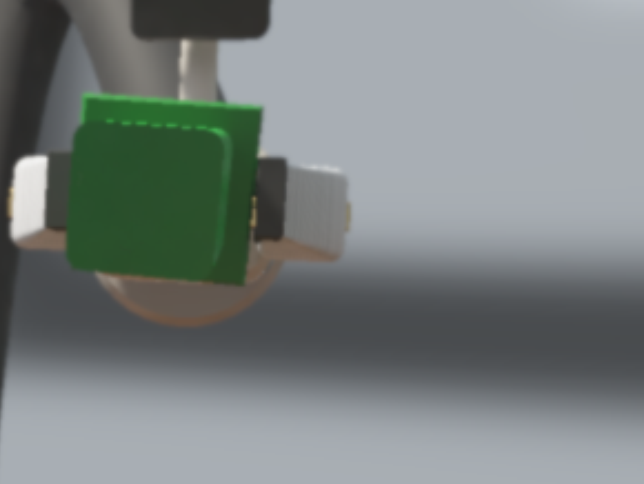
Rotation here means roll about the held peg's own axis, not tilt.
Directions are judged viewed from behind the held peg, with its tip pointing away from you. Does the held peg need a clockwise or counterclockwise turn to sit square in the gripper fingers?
Clockwise
